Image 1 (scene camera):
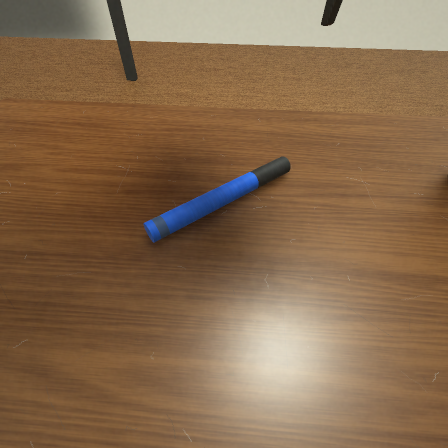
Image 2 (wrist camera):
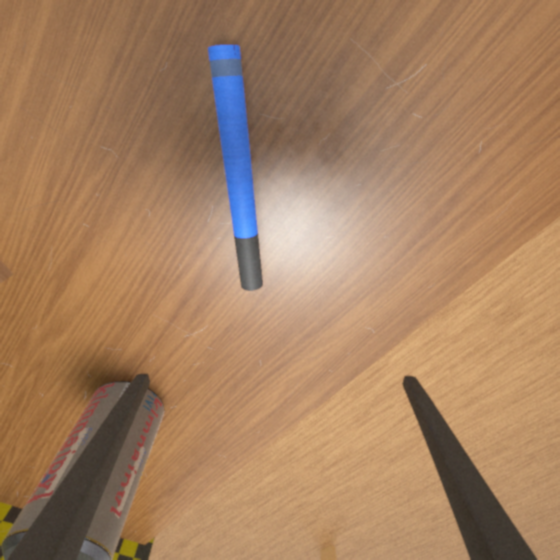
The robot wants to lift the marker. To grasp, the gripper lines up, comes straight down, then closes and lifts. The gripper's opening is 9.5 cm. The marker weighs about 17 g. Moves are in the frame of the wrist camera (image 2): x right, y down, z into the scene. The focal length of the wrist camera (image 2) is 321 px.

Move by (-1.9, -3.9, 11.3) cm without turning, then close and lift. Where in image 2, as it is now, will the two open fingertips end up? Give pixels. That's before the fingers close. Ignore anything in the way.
(185, 276) and (316, 277)

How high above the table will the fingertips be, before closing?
0.4 cm

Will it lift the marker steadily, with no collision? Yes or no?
Yes

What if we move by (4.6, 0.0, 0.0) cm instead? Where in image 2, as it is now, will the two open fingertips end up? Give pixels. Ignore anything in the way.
(272, 377) and (525, 379)

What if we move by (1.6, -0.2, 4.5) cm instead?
(216, 346) and (400, 348)

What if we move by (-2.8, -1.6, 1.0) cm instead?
(89, 329) and (325, 332)

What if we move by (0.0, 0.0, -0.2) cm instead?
(146, 379) and (405, 381)
